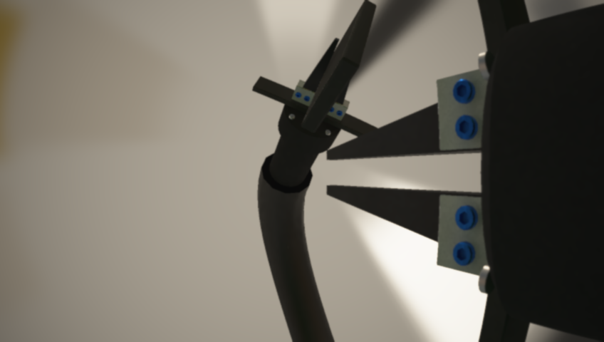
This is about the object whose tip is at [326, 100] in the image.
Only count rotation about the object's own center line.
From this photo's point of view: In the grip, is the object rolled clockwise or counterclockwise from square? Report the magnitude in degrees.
clockwise, 5°

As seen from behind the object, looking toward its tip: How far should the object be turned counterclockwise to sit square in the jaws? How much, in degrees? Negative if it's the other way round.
-5

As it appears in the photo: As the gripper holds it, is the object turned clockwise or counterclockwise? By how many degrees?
clockwise, 5°

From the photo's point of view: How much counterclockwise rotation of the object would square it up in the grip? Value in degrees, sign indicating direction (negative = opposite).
+5
